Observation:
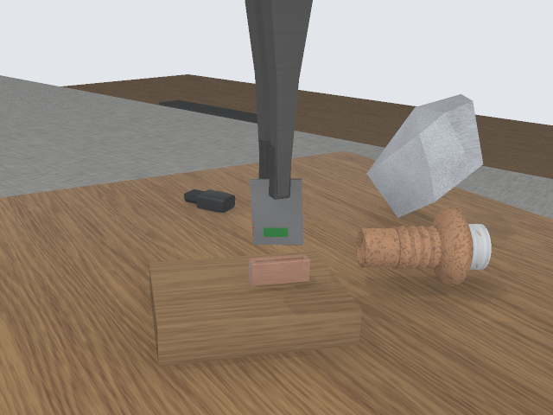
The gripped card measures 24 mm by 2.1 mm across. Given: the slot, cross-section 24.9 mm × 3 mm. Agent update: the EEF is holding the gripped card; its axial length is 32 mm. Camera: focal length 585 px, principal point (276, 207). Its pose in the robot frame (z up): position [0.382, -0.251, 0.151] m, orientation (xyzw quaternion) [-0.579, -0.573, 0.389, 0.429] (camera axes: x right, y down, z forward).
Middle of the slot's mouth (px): (279, 259)
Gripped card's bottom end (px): (277, 244)
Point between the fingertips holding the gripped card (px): (274, 193)
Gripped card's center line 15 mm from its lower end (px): (277, 214)
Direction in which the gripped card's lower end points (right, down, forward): [0.03, 0.96, 0.27]
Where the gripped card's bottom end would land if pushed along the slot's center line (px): (276, 266)
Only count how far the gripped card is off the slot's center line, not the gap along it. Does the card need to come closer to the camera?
No.
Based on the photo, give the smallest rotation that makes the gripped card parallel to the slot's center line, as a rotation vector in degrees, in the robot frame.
[-4, 3, 0]
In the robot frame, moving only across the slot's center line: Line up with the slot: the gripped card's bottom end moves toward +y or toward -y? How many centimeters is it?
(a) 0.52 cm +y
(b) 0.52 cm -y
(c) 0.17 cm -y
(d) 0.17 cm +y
d
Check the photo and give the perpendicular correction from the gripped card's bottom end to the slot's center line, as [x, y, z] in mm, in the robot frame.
[-8.7, 1.7, 0.0]
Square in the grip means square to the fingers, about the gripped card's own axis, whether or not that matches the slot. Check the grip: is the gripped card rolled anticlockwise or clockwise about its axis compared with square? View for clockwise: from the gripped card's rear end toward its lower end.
Clockwise
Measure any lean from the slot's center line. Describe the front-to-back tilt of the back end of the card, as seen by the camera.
Leaning away from the camera
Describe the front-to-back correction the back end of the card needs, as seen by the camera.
Leaning toward the camera
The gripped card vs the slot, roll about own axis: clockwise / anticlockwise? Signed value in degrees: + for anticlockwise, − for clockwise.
-20
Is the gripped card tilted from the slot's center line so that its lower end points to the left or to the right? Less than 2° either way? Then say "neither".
Right
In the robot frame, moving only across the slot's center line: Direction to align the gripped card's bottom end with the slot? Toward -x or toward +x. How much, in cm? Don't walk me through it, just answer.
0.87 cm -x
